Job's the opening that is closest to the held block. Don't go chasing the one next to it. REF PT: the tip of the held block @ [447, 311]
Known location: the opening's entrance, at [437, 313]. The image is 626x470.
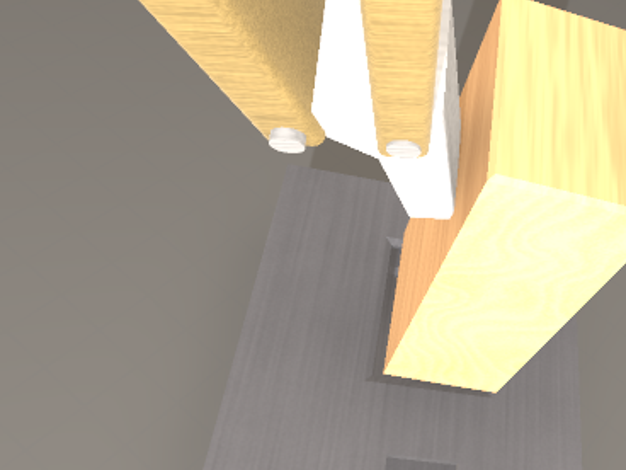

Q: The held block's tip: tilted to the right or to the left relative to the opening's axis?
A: left
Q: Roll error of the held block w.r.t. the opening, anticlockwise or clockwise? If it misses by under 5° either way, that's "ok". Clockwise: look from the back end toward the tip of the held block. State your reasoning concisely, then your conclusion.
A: Across its tip, its midline runs from [397, 301] to [495, 320]
Matched to the opening, that would run from [397, 301] to [495, 320]
So it's rolled about 0°
Answer: ok
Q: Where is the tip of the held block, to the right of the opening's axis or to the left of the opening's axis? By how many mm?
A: 2.5 mm right
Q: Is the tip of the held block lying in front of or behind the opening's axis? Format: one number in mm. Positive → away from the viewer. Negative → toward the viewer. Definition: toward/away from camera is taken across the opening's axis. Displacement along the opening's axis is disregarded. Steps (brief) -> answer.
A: Tip at [447, 311], opening at [437, 313]
Gap along the axis ≈ 11.6 mm
Pushed straight in, it lands at [439, 332]
Its miss has a component of 17.0 px toward the viewer
Scale that way ≈ 3.11 px/mm
Offset = 17.0 / 3.11 = 5.5 mm
Answer: -5.5
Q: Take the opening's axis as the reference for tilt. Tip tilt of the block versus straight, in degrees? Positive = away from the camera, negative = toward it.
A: +4°
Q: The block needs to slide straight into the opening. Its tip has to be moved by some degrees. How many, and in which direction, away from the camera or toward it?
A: 4 degrees, toward the camera.
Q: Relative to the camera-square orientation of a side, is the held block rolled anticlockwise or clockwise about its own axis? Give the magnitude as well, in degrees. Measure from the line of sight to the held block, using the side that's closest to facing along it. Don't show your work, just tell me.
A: 23° anticlockwise
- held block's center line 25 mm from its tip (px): [474, 268]
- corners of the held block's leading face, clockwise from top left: [406, 238], [500, 258], [491, 389], [386, 372]
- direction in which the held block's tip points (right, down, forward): [-0.31, 0.47, 0.83]
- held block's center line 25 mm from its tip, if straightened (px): [467, 258]
